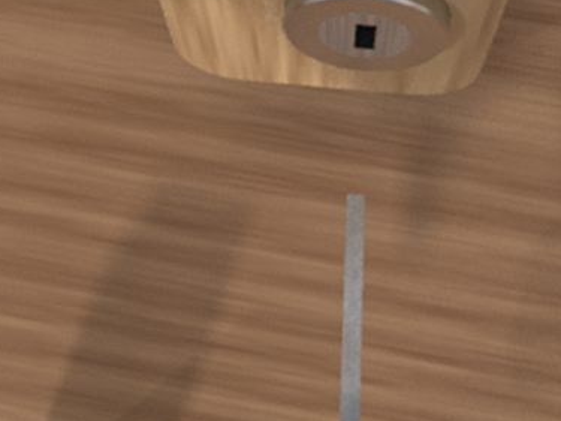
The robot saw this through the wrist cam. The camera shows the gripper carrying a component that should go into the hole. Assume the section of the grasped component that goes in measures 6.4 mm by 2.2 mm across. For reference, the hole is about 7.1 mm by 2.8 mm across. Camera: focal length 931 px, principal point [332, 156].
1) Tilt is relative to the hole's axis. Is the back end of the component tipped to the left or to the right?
right
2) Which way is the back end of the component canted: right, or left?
It's canted right.
